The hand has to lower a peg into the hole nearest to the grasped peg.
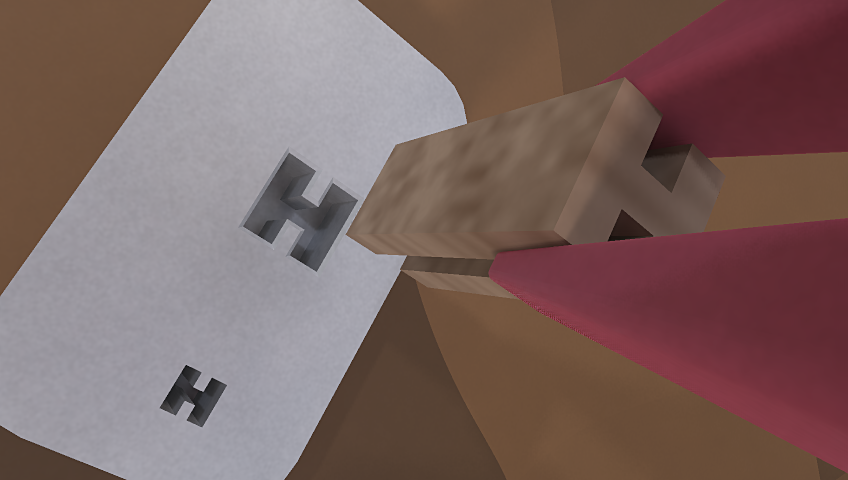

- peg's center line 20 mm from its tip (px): [502, 210]
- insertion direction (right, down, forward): [-0.48, 0.00, 0.88]
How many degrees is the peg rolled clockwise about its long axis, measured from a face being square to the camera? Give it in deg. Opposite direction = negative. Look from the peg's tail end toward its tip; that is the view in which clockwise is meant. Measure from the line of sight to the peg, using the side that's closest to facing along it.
35
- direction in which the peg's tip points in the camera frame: [-0.48, 0.00, 0.88]
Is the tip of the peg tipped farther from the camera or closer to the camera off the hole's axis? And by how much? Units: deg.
0 deg
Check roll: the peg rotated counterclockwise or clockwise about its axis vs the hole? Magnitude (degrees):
1 deg counterclockwise
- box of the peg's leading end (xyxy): [346, 151, 470, 281]
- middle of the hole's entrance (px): [304, 212]
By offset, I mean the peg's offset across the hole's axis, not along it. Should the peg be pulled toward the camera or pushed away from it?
pulled
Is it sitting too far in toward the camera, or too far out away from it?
Too far out away from it
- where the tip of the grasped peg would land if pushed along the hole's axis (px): [338, 221]
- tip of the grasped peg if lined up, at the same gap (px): [370, 204]
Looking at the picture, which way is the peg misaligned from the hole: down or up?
Down
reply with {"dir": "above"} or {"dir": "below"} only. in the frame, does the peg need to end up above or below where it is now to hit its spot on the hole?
{"dir": "above"}
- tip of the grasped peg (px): [411, 216]
